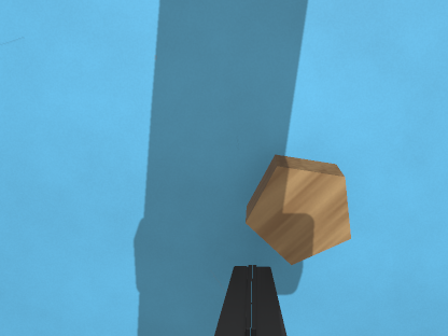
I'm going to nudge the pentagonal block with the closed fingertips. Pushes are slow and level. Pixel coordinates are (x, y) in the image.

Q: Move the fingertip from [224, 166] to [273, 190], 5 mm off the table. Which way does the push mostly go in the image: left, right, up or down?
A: right

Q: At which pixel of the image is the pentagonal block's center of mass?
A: [299, 206]

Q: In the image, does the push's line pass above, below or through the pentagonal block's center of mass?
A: Through it

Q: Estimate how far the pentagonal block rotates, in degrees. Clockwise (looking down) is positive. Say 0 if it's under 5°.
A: 0
